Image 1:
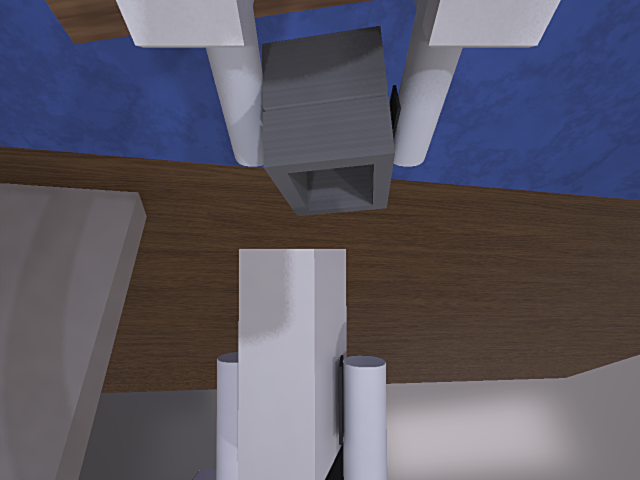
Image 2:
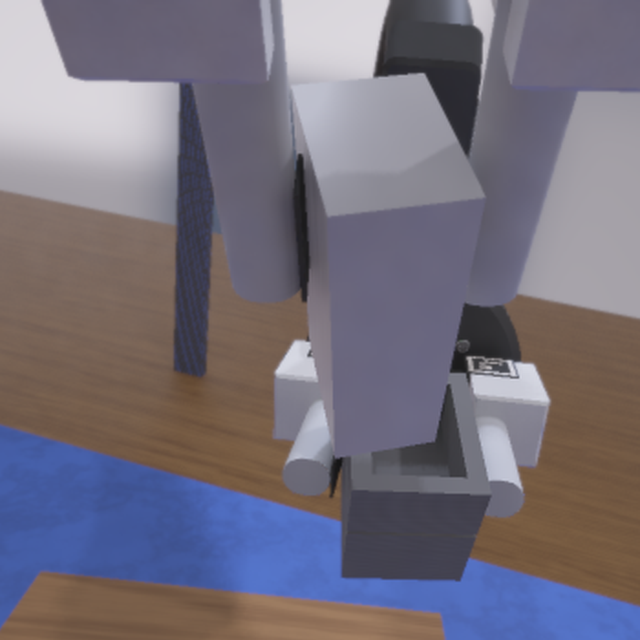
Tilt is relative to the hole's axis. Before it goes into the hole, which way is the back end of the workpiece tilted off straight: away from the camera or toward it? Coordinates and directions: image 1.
The back end is tilted 12° away from the camera.

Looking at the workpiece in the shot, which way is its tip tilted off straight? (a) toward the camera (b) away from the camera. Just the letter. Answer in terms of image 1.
a

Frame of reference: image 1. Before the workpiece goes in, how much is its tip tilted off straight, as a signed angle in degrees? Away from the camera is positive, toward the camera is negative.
-12°

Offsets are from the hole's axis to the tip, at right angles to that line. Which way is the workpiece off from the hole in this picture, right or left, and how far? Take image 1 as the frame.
Left, 11.8 mm

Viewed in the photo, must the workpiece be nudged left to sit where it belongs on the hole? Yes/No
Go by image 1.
No

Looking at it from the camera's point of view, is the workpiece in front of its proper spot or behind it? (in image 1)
behind

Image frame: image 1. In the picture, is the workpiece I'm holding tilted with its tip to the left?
No

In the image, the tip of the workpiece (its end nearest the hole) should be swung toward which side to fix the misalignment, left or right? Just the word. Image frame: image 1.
left

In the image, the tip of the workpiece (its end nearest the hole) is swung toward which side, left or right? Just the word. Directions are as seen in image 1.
right
